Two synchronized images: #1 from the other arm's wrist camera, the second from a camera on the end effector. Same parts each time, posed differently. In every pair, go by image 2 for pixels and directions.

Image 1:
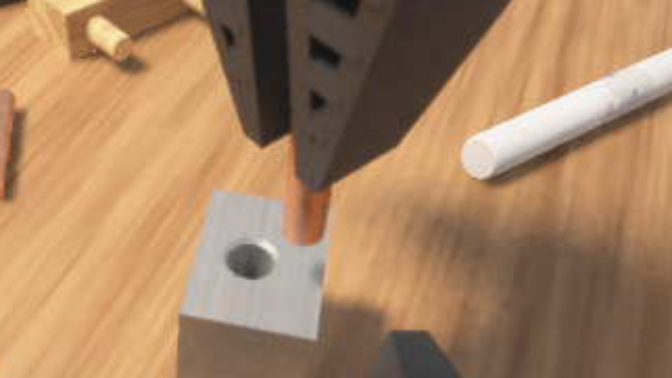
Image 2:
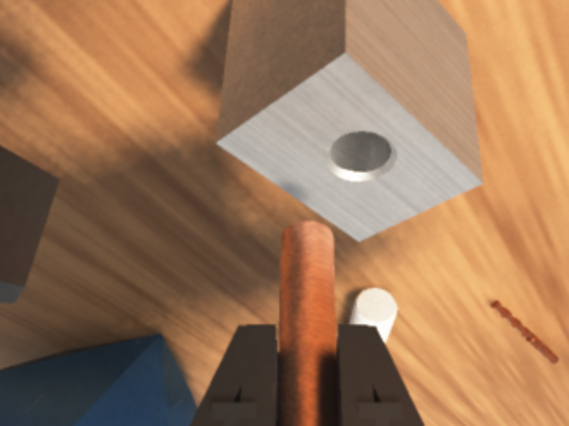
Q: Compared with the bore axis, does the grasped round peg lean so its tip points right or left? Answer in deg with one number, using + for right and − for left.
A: -2
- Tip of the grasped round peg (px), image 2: [307, 238]
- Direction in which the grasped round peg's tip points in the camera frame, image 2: [0.00, -0.84, 0.54]

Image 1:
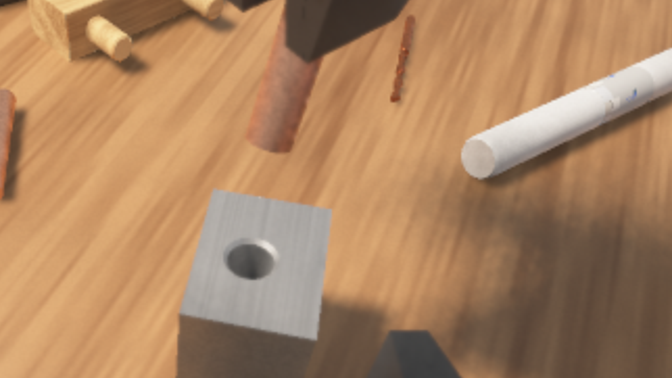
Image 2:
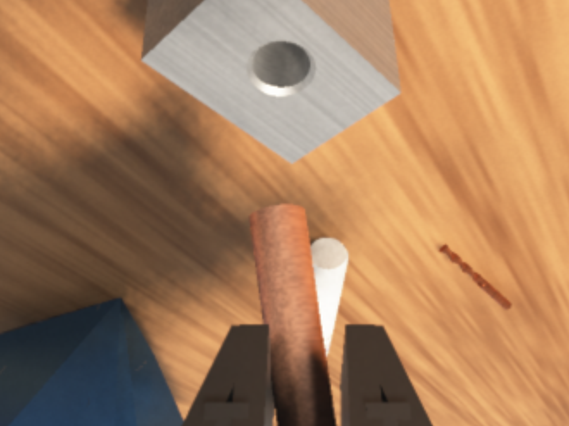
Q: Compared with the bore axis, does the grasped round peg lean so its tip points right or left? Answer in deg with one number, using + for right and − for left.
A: -7
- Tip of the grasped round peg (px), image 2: [277, 214]
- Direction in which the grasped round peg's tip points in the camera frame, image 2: [-0.14, -0.98, 0.15]

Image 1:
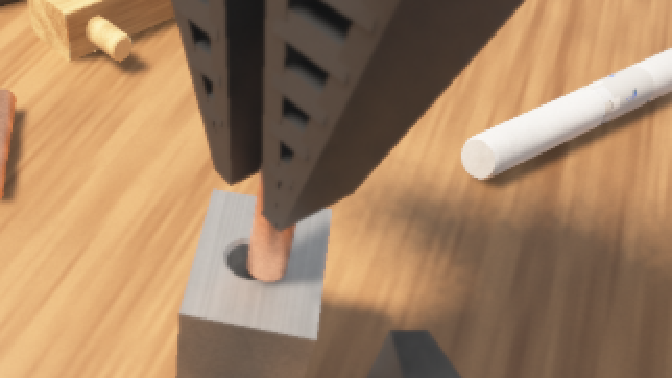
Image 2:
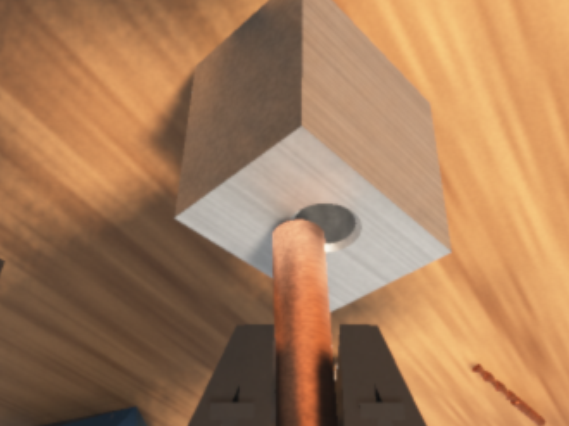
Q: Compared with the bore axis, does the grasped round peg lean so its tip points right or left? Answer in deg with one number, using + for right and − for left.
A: -3
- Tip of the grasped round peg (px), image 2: [298, 237]
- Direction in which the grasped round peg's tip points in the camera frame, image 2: [-0.04, -0.85, 0.52]

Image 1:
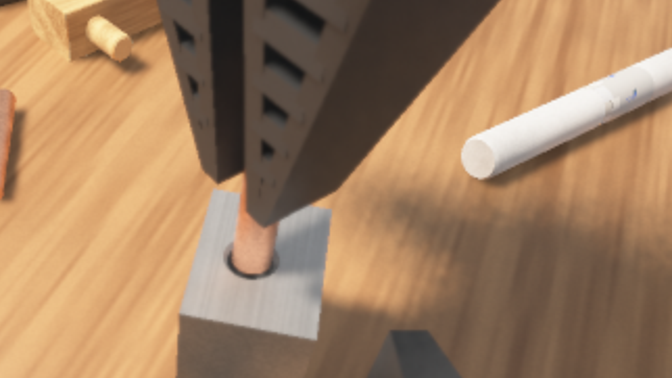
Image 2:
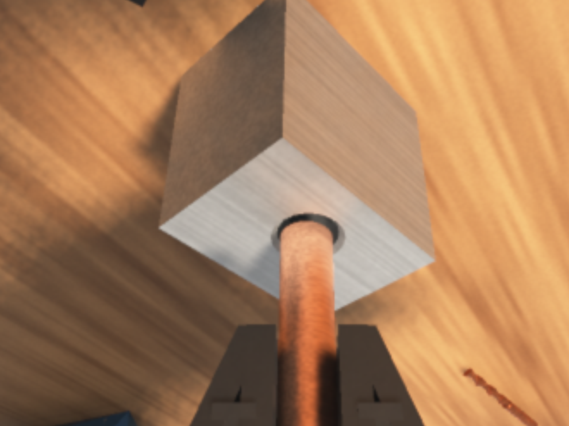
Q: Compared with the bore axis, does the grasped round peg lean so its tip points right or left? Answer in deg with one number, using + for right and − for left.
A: 0
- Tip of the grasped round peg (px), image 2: [306, 238]
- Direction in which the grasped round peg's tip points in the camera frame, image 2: [0.00, -0.84, 0.54]

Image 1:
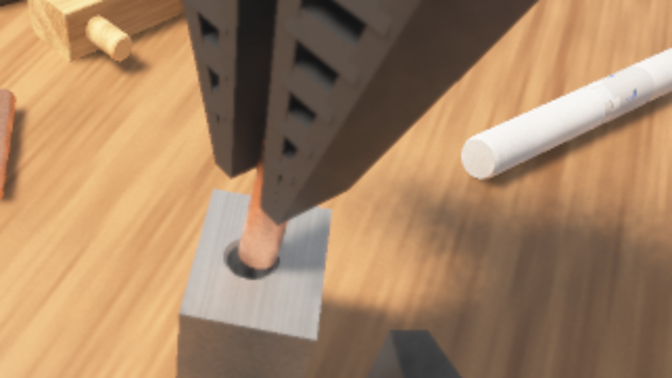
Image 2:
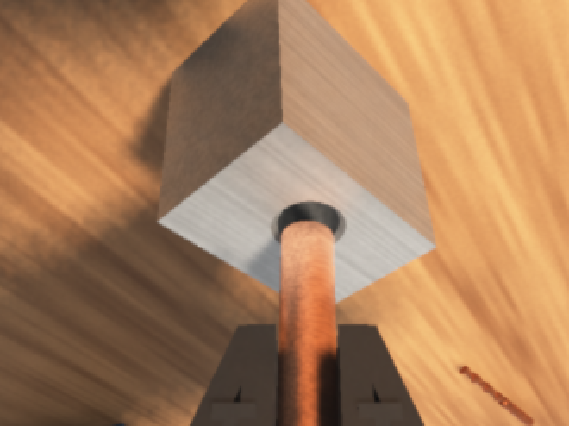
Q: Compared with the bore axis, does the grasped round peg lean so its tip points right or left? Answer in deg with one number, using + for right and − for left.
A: 3
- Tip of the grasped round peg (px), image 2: [307, 238]
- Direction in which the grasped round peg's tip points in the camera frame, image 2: [0.00, -0.84, 0.54]
